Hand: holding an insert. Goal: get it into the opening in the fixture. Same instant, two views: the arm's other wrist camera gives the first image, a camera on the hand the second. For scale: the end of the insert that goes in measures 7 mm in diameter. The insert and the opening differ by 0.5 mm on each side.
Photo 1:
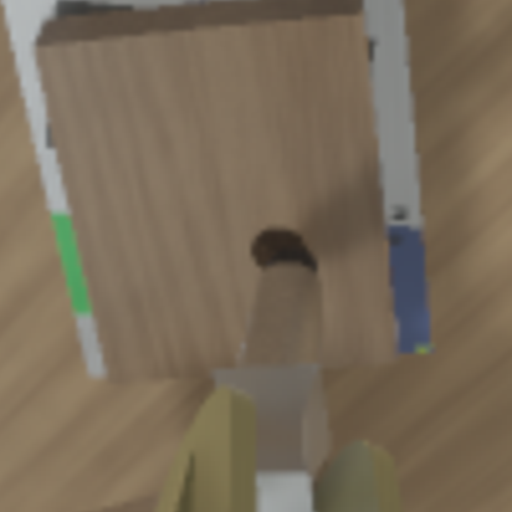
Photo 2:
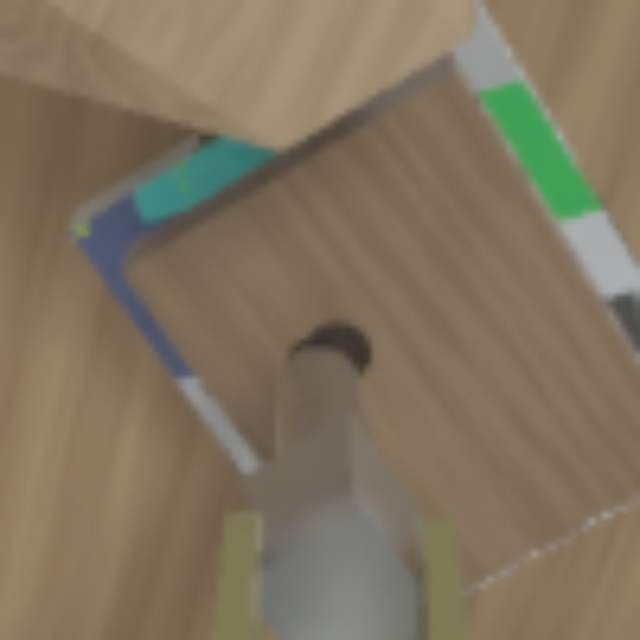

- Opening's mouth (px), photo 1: (278, 250)
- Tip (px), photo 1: (293, 266)
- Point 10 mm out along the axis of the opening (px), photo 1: (276, 290)
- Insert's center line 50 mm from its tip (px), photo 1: (259, 499)
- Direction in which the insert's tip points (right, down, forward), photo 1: [0.09, -0.57, 0.82]
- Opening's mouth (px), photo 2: (336, 353)
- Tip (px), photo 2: (315, 363)
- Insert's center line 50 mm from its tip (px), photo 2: (339, 582)
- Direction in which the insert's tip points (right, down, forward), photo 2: [-0.05, -0.42, 0.91]
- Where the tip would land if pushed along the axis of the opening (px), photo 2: (315, 354)
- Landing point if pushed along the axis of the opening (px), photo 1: (294, 256)
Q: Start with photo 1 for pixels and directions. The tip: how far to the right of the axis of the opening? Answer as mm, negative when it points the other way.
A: 2
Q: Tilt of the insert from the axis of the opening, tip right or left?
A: Right
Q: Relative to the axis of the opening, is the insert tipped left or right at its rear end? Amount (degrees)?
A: Left, 2.9°
